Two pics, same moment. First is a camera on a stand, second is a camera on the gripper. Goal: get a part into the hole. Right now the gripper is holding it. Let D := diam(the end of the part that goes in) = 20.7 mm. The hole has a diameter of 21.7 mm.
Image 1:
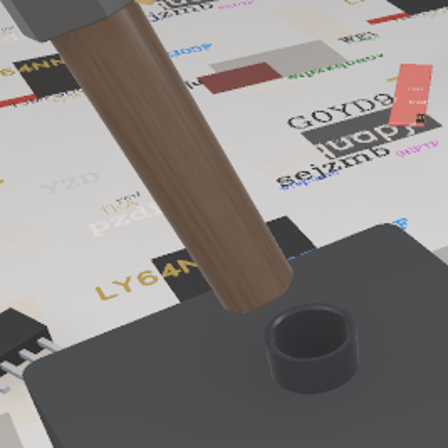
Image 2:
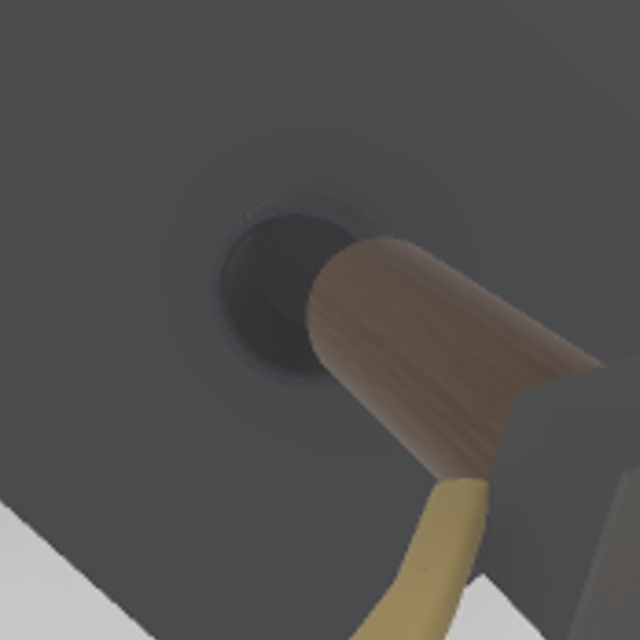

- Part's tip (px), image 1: [261, 292]
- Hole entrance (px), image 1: [310, 331]
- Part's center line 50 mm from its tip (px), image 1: [164, 134]
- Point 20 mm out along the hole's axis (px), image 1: [301, 275]
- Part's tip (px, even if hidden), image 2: [379, 313]
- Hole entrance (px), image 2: [302, 298]
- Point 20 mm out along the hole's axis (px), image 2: [286, 328]
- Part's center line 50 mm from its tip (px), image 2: [505, 414]
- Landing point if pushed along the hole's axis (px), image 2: [385, 293]
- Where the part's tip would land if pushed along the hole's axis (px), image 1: [268, 331]

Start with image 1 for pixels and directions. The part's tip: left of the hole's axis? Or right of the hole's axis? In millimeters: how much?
Left, 11.3 mm

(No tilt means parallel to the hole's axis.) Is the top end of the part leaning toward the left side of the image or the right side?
Left side

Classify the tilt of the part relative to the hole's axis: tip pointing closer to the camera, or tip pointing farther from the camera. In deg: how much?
Closer, 7.8°

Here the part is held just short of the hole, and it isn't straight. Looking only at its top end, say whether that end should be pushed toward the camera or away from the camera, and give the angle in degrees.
Toward the camera, 7.8°

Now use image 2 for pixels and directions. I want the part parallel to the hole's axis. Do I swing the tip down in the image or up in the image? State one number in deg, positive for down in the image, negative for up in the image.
2.0

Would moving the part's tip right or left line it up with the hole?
Left

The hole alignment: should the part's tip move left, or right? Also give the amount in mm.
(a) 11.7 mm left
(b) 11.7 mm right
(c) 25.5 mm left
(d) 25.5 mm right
a
